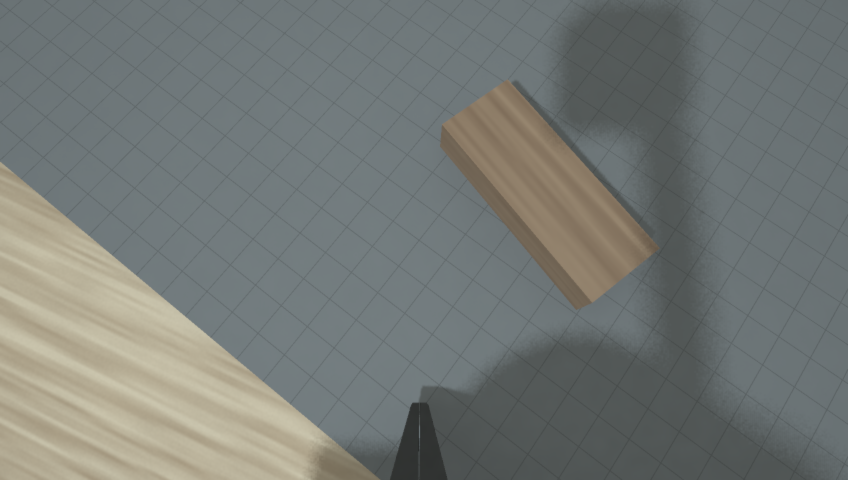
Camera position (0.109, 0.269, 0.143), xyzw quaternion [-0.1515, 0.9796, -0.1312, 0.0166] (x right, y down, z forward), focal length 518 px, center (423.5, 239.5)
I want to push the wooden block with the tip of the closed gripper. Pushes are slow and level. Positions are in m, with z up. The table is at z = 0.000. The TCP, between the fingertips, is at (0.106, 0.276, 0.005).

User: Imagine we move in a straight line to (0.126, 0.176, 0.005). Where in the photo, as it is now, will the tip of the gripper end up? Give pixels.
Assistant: (459, 61)

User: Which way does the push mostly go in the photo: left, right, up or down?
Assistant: up

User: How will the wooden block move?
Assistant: It slides, and turns clockwise by about 20° (seen from above).

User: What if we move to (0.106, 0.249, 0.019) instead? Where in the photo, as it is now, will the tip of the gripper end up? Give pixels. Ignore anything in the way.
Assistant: (454, 299)
